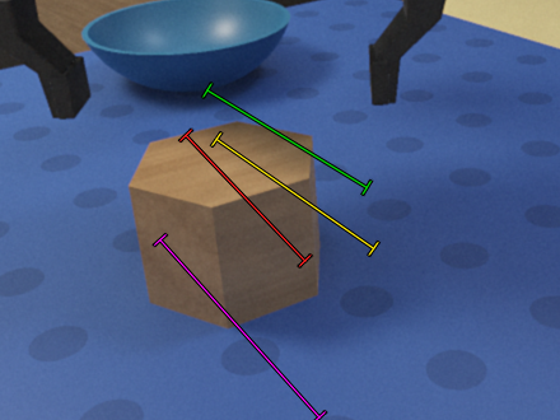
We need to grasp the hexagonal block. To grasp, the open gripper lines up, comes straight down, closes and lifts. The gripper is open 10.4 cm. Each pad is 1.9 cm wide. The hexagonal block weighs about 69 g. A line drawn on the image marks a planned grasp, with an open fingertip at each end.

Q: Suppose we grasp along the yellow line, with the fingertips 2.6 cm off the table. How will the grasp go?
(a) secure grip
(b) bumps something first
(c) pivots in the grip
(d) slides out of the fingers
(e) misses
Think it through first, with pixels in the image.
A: Open fingertips: [216, 139] and [373, 248]
Way in: clear.
The fingers overlap it by 1.7 cm from their tips.
Width at the pads: 5.4 cm
Once gripped, the pads press on it head-on.
Weight: about 69 g
Center of mass: [232, 217], 2.1 cm horizontally from the middle of where it's gripped
The pads can hold that.
Answer: a
